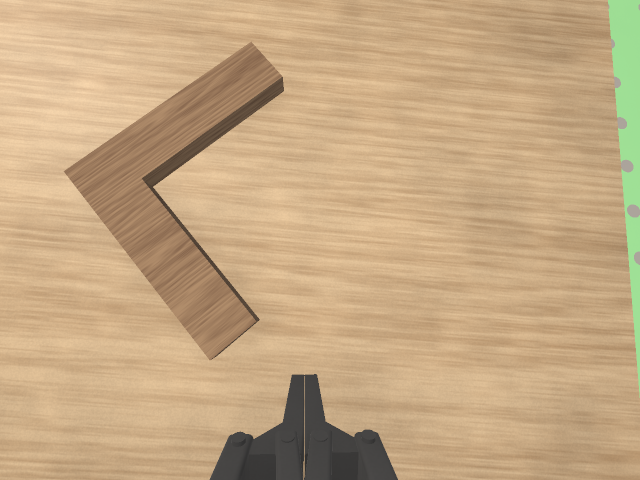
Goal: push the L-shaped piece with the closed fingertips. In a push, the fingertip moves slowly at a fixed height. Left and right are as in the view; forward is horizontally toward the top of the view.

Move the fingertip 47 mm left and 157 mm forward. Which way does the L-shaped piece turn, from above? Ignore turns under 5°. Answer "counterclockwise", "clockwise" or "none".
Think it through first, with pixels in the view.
The push goes from [304, 392] to [214, 64].
In the view, it goes mostly up.
The center of mass is at [180, 186].
The push's line passes right of the center of mass.
Pushing up, right of the center of mass, turns it counterclockwise.
Answer: counterclockwise

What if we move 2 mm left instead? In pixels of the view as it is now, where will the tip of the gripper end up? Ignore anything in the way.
[299, 392]

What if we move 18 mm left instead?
[263, 393]
